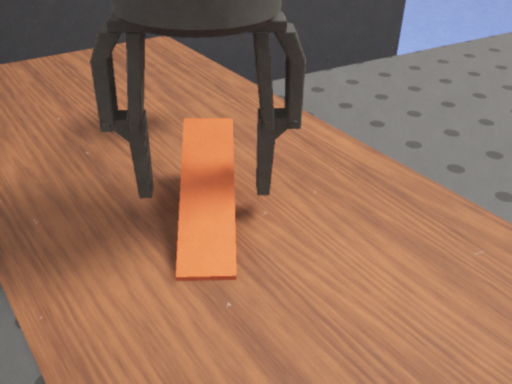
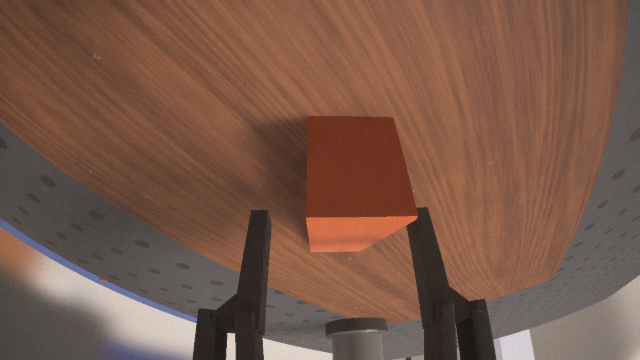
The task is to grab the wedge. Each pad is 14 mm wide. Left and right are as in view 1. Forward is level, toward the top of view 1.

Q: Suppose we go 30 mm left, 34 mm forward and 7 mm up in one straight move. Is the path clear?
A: No.
